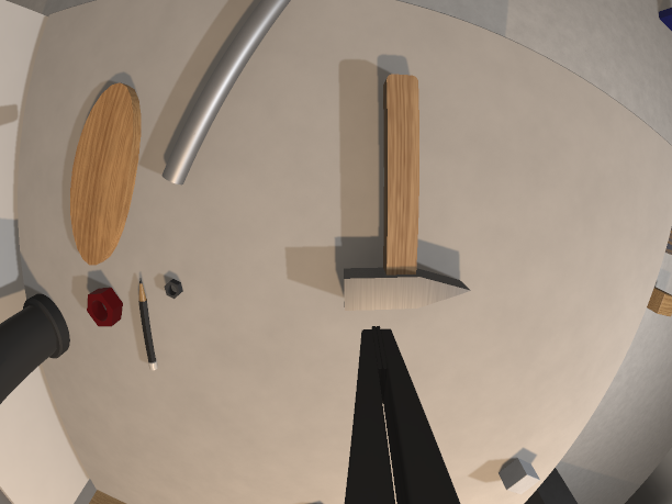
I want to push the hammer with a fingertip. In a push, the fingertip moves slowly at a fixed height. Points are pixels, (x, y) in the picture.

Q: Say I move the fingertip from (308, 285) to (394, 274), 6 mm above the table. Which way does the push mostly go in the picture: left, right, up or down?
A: right

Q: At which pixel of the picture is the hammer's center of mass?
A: (395, 278)

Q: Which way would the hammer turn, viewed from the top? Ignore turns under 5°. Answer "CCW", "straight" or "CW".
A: straight
